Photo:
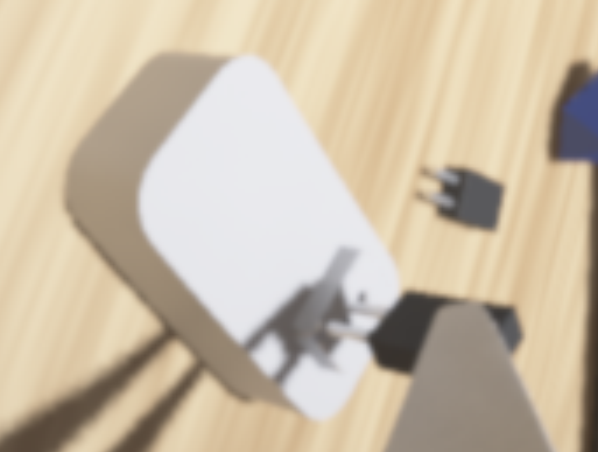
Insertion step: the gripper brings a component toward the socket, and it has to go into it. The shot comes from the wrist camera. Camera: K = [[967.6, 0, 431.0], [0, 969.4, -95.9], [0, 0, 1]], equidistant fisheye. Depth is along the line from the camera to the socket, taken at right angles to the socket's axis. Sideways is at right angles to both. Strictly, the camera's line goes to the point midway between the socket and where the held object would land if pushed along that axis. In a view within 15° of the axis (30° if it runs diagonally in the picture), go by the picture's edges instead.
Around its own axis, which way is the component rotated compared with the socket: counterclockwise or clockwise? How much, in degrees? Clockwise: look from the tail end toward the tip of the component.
Hard to tell from this view: probably between 27° clockwise and 5° counterclockwise. I'd look again from closer, or from another side.

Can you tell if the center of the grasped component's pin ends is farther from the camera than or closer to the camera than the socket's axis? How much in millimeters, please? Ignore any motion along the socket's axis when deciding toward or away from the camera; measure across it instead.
7.0 mm closer

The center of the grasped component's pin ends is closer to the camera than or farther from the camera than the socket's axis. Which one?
Closer

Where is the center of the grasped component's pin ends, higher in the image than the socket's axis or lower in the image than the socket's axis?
Lower

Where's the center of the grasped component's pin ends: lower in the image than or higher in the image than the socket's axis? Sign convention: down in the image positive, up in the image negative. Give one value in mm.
1.3

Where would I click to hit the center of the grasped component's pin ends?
[340, 317]

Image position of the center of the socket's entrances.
[355, 312]

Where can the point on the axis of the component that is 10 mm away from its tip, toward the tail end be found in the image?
[395, 329]

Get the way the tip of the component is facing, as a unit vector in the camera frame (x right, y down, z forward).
[-0.83, 0.08, 0.56]

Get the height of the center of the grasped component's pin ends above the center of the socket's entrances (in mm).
2.5

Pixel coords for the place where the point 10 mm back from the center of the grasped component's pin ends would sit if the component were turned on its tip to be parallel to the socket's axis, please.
[396, 330]

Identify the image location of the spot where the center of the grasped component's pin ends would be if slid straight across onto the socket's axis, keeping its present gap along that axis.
[368, 315]
